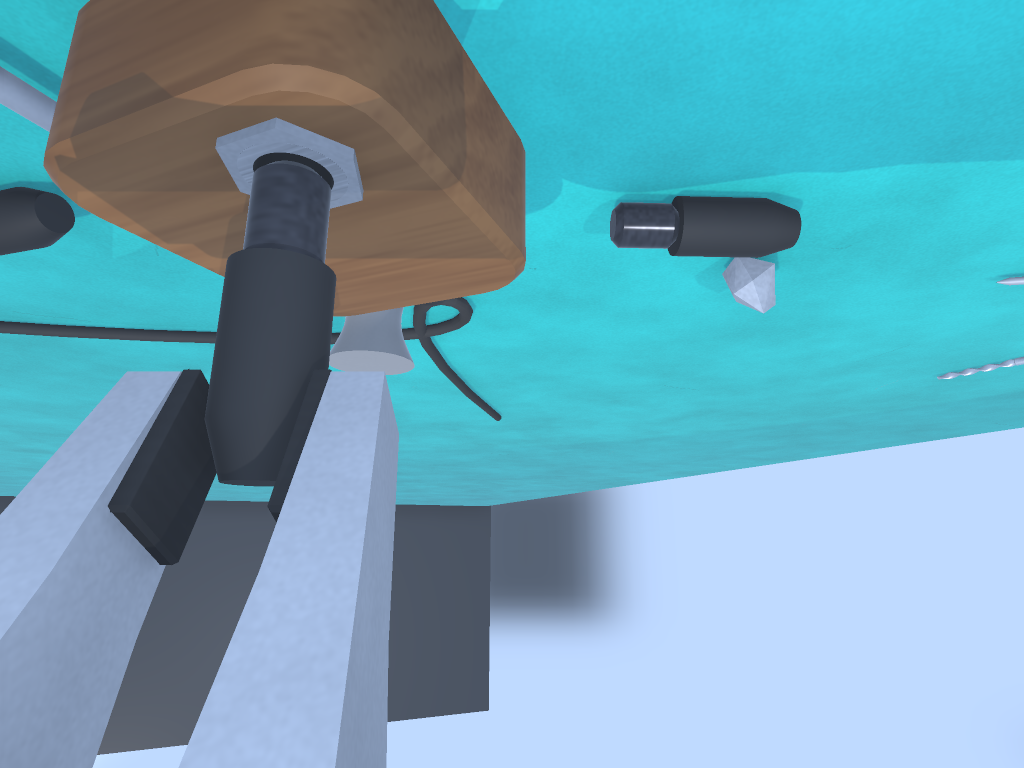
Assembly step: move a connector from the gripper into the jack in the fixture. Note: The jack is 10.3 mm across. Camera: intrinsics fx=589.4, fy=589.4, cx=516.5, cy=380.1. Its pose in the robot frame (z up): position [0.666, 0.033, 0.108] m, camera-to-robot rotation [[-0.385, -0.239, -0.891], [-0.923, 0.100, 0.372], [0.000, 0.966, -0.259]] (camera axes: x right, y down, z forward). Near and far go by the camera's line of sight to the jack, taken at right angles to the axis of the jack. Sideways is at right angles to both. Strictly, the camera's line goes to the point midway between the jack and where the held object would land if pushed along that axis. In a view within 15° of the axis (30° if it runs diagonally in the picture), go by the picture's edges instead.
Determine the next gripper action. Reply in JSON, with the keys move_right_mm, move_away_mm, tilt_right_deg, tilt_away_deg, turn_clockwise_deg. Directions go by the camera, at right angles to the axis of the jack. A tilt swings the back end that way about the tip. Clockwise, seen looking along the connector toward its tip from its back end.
{"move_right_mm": 0.0, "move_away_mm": 0.1, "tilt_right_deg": 0, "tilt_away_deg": 0, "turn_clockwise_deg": 0}
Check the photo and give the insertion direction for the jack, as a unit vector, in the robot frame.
[0.00, 0.00, -1.00]
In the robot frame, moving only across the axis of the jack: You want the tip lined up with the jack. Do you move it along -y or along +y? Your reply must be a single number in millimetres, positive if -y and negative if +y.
0
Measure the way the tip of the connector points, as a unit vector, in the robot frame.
[0.00, 0.00, -1.00]
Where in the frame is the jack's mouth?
[294, 176]
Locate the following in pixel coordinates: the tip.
[293, 176]
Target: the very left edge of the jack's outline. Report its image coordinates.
[252, 166]
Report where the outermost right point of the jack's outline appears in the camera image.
[333, 184]
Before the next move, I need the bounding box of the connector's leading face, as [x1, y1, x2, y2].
[266, 160, 320, 191]
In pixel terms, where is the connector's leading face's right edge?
[320, 182]
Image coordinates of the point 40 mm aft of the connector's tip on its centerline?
[260, 476]
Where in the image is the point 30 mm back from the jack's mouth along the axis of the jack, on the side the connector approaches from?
[270, 392]
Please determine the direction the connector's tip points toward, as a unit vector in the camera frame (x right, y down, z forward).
[0.00, -0.97, 0.26]
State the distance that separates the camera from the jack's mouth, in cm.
8.9 cm
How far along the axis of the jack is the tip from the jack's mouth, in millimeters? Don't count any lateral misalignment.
0 mm
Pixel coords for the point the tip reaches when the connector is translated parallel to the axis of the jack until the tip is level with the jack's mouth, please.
[294, 175]
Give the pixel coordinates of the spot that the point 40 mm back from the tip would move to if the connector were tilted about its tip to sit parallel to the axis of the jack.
[260, 476]
